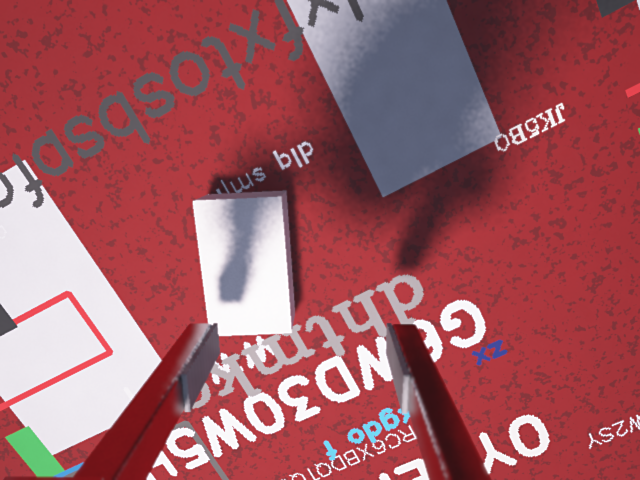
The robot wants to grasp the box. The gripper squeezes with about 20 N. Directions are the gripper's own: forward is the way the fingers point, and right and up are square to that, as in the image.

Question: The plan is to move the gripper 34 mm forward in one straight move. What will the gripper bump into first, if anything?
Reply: The box

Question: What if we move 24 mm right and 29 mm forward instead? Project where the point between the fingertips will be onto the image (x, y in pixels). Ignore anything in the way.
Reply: [357, 307]

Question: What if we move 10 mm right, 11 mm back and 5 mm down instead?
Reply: [327, 363]
